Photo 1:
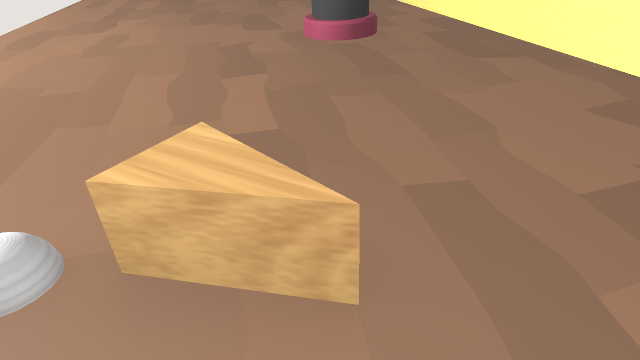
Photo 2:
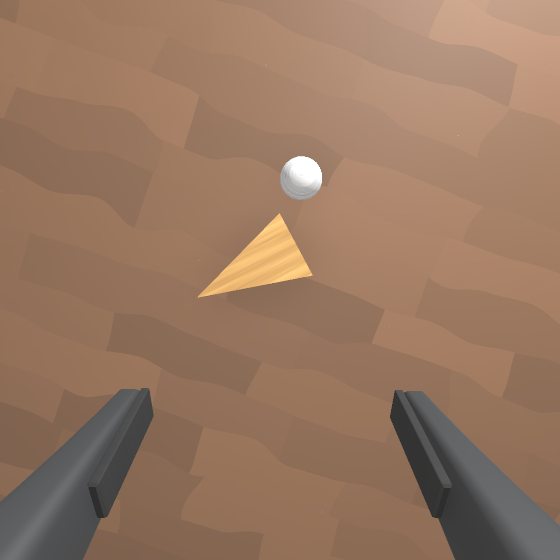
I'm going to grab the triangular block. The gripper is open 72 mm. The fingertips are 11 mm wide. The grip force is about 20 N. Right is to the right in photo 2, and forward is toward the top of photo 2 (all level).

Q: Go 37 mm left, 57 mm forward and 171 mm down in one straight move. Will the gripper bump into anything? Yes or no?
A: Yes
